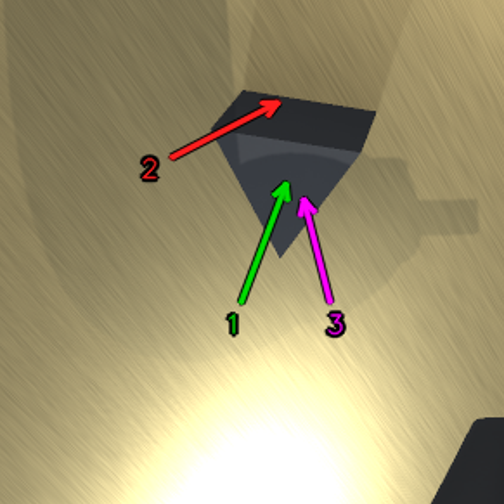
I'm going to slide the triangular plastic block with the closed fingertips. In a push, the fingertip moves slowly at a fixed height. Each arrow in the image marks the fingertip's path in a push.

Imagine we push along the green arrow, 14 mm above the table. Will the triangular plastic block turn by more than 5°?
Yes.
